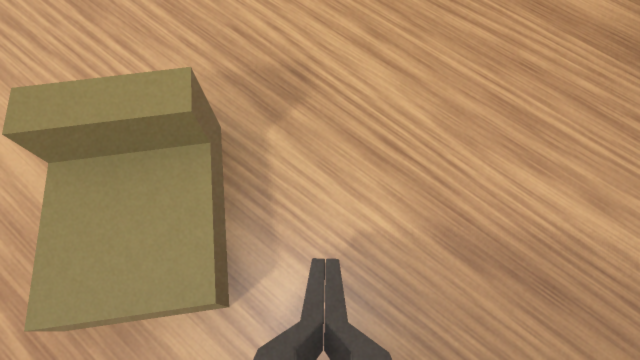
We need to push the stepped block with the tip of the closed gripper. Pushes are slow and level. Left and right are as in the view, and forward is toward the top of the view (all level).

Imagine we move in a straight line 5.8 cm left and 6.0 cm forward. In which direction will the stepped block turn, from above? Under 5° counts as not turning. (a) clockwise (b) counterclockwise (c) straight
b

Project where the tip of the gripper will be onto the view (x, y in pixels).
[173, 113]
